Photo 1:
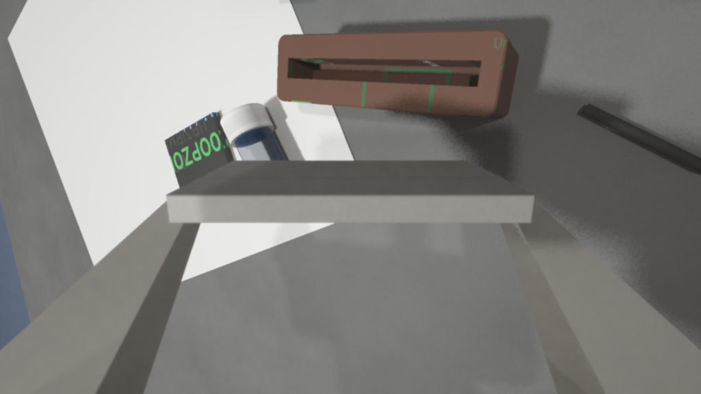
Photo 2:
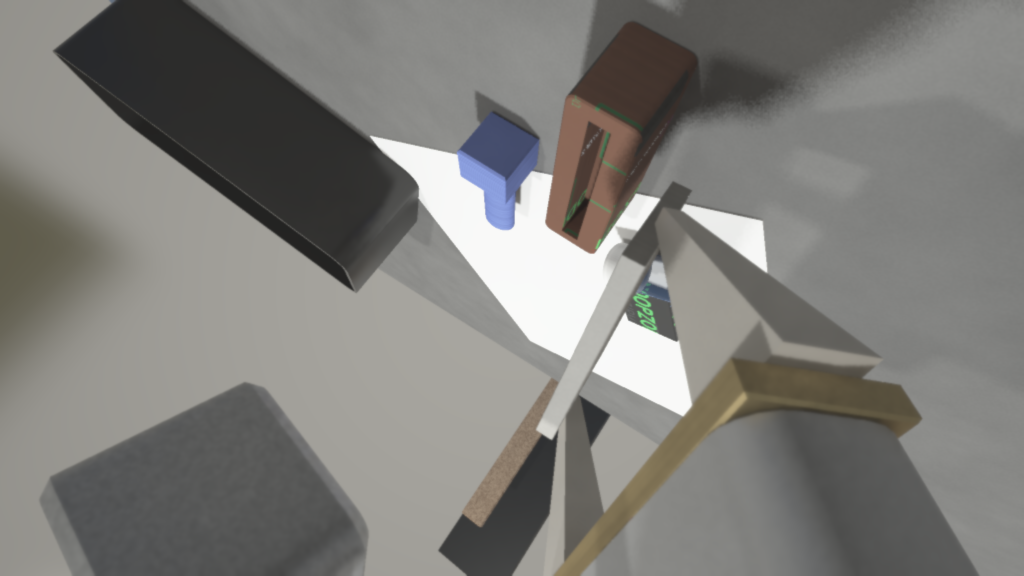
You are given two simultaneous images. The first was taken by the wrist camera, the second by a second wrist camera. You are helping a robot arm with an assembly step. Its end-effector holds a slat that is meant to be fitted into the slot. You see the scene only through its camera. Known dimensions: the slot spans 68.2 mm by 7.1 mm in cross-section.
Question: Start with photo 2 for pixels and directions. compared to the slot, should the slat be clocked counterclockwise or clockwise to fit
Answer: clockwise
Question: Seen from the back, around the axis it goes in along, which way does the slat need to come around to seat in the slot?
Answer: Clockwise
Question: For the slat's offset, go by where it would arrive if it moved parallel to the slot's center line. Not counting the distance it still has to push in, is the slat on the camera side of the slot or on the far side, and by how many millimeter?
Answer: On the camera side, 9 mm.
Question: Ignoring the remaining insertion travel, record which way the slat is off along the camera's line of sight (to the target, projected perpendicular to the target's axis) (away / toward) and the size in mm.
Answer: Toward, 9 mm
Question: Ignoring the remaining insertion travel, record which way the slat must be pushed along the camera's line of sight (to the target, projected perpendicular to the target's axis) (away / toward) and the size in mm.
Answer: Away, 9 mm
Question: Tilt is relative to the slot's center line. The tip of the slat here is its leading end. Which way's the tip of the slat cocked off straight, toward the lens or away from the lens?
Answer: Away
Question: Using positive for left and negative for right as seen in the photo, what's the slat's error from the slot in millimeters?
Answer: -28 mm
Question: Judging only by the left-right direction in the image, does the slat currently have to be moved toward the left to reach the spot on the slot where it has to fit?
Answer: Yes
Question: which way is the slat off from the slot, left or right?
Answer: right
